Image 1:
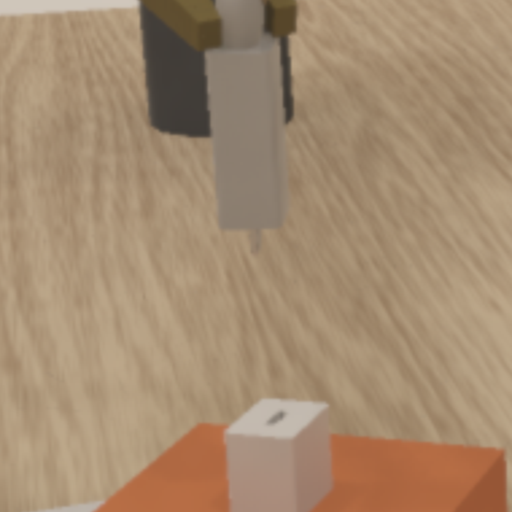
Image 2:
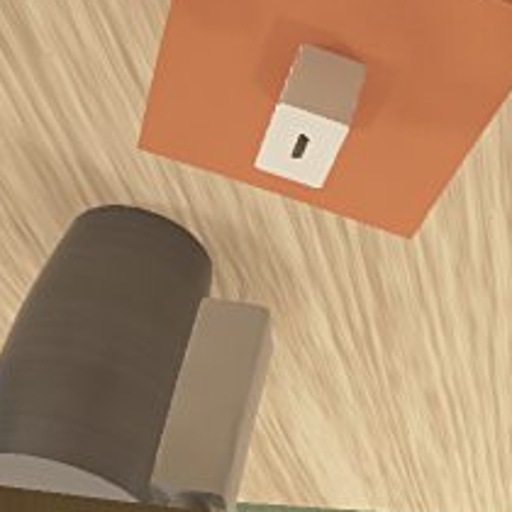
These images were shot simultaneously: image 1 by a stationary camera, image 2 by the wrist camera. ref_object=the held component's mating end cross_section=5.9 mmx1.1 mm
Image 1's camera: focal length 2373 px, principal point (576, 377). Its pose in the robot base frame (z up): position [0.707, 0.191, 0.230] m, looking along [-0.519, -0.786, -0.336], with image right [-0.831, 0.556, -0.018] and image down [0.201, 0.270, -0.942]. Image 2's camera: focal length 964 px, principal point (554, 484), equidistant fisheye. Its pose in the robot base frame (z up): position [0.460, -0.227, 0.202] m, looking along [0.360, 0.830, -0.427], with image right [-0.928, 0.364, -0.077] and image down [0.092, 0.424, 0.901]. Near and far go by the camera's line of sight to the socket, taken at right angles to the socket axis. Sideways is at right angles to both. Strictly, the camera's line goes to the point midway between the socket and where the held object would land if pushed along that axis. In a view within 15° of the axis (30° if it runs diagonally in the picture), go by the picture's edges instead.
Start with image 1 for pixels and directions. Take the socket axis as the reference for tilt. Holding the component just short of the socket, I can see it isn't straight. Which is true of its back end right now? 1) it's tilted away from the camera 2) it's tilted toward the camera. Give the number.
2
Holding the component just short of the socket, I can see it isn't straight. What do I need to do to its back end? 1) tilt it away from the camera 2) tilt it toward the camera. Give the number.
1
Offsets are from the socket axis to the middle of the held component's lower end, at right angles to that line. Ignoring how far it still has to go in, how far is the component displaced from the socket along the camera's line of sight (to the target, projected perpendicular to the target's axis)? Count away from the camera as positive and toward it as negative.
-1 mm
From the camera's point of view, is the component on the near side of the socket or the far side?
The near side.
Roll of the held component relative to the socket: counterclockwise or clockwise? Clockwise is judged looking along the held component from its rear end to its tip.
Counterclockwise
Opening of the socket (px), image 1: (277, 417)
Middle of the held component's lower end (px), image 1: (257, 251)
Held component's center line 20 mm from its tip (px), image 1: (248, 131)
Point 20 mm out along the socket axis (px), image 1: (269, 302)
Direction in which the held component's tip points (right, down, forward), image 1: [0.02, 0.93, 0.36]
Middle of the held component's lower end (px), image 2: (247, 293)
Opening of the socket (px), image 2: (300, 147)
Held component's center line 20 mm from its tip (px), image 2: (214, 413)
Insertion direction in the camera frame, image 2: [0.08, -0.90, 0.43]
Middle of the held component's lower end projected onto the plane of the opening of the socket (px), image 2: (292, 151)
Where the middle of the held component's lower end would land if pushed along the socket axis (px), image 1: (268, 421)
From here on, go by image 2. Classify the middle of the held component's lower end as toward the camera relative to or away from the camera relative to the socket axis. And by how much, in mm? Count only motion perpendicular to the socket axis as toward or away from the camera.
2 mm away
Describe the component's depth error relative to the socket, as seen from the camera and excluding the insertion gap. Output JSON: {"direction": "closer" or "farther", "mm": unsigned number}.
{"direction": "farther", "mm": 2}
